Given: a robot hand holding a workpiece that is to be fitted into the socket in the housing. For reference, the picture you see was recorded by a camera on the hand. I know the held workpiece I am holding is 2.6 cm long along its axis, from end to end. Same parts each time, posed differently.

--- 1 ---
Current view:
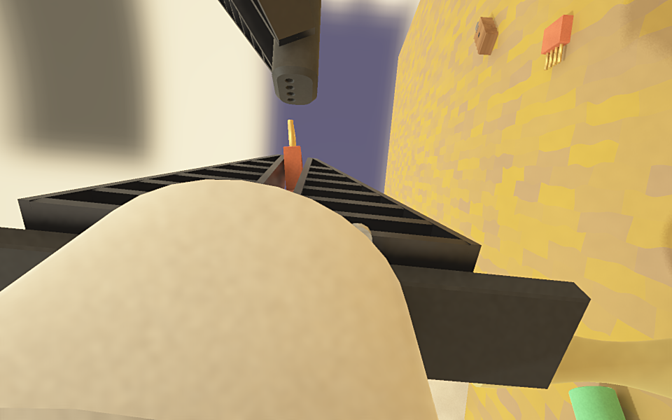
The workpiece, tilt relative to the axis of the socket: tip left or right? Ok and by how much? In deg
left, 6.6 deg
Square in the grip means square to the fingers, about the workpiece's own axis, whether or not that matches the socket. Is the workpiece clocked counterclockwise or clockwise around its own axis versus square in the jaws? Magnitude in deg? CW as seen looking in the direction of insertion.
clockwise, 0.1 deg

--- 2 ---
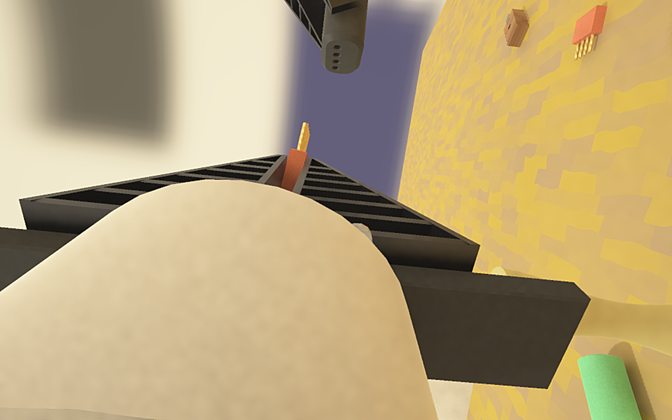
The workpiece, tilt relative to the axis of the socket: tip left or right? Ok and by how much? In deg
right, 7.3 deg
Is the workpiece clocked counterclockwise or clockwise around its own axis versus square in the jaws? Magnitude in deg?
counterclockwise, 0.3 deg
